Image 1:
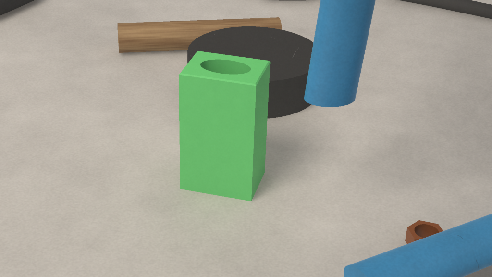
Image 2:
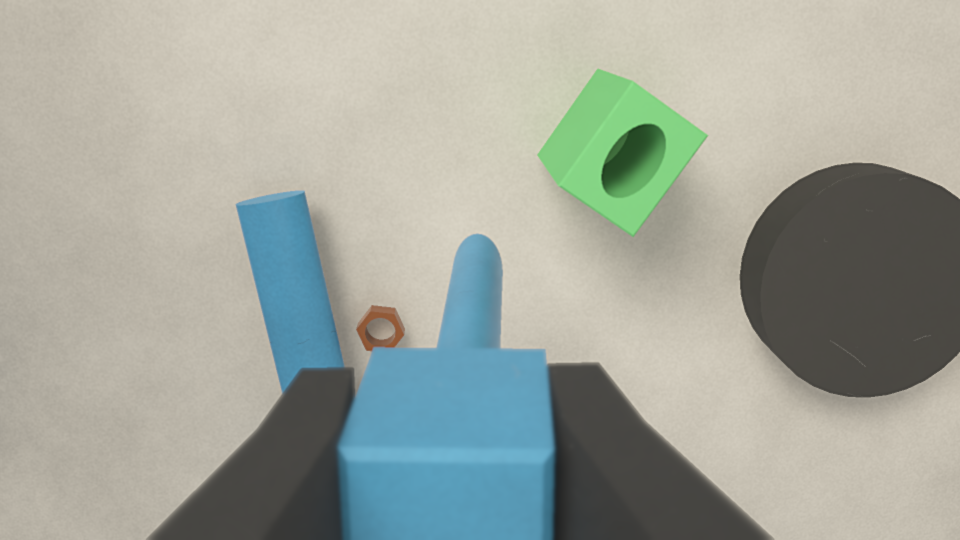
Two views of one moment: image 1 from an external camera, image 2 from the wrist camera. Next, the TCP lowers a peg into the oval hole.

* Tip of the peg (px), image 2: (477, 272)
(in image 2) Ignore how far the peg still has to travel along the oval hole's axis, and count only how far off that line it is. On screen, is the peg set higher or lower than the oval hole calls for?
lower
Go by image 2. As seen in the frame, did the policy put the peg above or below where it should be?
Below
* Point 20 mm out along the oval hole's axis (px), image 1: (226, 2)
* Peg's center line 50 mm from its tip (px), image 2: (464, 385)
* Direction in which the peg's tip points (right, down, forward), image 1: [-0.11, 0.84, 0.54]
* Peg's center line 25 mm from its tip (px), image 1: (345, 15)
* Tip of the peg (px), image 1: (329, 98)
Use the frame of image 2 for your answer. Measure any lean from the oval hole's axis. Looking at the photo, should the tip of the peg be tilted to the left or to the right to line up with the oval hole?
To the left.
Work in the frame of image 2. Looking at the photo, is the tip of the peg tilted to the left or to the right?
To the right.
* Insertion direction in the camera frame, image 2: [-0.04, -0.26, 0.97]
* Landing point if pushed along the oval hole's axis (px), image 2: (477, 271)
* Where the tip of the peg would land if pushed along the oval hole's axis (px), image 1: (329, 100)
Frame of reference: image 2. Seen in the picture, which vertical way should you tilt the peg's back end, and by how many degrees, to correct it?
Up, 3.0°
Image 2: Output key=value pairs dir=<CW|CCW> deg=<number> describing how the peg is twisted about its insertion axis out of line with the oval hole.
dir=CCW deg=34.9
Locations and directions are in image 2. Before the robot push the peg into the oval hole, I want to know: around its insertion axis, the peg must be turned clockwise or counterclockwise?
Clockwise
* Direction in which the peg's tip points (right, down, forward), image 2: [0.03, -0.31, 0.95]
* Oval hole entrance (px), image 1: (225, 66)
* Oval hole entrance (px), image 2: (633, 161)
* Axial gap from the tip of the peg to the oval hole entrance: 0.7 mm
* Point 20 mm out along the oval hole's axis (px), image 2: (657, 179)
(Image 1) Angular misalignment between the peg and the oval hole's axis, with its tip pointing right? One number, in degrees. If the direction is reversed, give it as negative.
-4.5
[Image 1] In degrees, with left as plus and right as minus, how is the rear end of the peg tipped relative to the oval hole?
-4.5°
